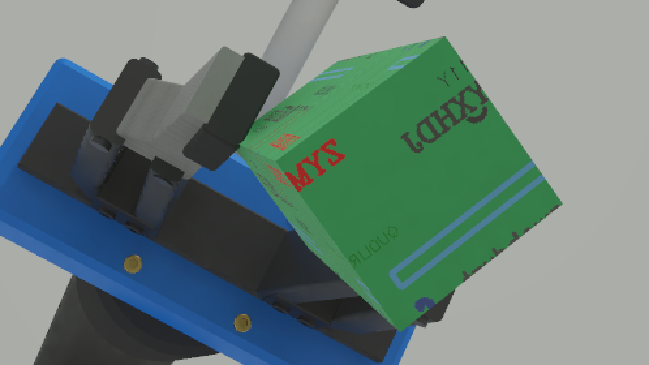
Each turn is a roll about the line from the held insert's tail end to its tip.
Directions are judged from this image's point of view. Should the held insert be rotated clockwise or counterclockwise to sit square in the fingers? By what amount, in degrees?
Counterclockwise, 24°
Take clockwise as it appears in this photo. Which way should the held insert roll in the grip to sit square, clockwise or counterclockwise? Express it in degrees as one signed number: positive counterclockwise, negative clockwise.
+24
